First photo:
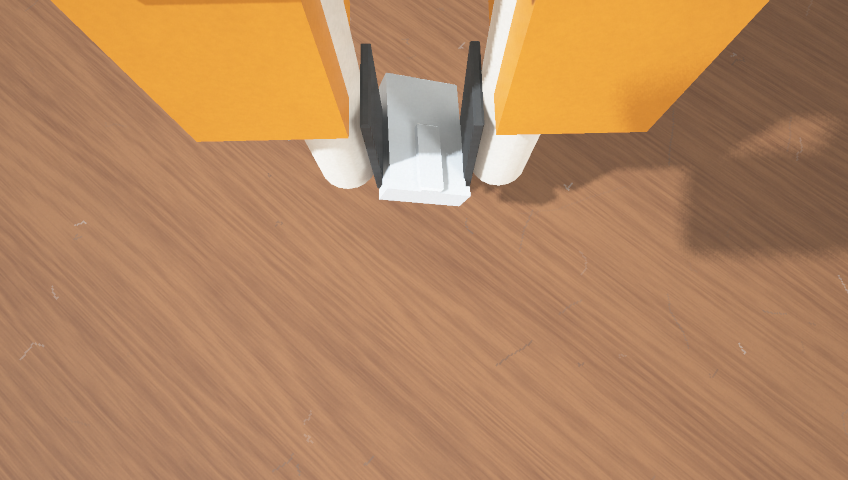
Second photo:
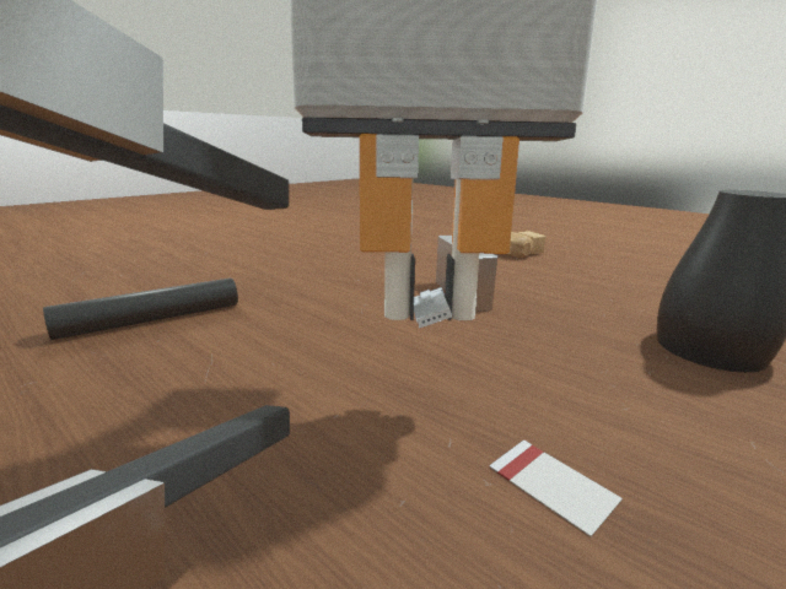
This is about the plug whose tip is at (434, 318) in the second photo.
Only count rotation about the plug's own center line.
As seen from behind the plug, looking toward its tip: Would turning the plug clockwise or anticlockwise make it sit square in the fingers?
Anticlockwise
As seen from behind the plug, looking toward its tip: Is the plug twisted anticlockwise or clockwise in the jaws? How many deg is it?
21° clockwise
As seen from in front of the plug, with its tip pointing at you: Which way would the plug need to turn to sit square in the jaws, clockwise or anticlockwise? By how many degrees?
21° clockwise
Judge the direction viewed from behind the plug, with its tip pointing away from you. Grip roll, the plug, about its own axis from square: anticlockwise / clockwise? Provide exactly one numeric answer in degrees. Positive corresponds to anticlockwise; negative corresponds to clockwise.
-21
